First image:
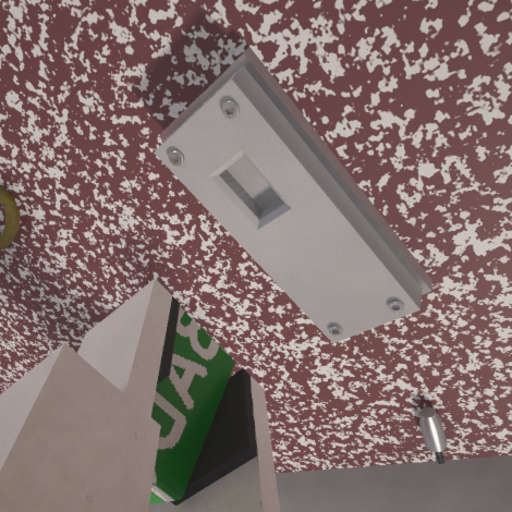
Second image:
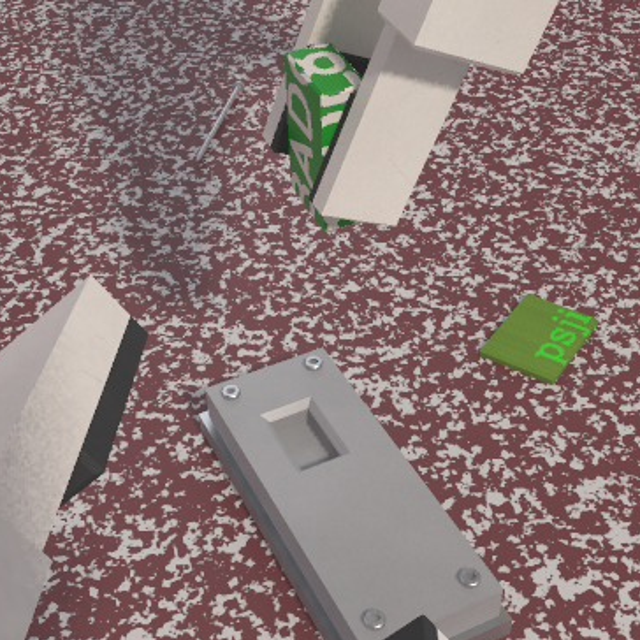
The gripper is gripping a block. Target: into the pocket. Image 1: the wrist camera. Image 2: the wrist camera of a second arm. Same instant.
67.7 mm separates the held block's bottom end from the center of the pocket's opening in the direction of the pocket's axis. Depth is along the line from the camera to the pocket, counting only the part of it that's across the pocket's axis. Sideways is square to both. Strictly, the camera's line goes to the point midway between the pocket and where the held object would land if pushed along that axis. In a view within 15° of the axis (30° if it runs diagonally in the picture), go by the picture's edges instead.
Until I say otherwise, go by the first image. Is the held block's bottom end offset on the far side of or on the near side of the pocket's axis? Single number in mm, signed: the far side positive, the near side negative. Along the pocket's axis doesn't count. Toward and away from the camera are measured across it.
-8
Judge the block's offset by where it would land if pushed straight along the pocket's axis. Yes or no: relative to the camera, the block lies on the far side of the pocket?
No
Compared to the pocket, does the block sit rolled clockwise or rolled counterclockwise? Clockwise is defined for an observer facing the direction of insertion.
Clockwise
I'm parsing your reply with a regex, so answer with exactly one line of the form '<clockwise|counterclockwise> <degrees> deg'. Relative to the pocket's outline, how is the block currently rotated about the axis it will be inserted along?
clockwise 3 deg
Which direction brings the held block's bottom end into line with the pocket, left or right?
Left
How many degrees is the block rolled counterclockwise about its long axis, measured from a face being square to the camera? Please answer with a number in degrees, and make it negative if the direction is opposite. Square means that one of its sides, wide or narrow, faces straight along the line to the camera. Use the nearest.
-28
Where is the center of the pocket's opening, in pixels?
[250, 192]
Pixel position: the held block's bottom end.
[190, 338]
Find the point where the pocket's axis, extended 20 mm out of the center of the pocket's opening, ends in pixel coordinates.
[230, 228]
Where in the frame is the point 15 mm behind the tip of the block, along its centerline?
[162, 394]
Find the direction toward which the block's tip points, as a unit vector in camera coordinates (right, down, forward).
[0.29, -0.68, 0.67]
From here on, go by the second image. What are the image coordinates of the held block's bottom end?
[329, 204]
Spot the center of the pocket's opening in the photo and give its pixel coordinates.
[304, 433]
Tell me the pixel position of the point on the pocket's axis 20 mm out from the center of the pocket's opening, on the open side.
[300, 377]
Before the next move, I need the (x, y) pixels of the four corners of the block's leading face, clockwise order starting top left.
[294, 188], [332, 178], [365, 221], [325, 232]
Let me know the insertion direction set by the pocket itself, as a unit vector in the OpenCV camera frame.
[0.02, 0.69, 0.72]
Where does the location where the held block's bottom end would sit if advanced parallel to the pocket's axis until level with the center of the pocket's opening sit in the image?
[336, 423]
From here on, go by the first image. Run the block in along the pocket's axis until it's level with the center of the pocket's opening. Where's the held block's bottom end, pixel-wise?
[272, 179]
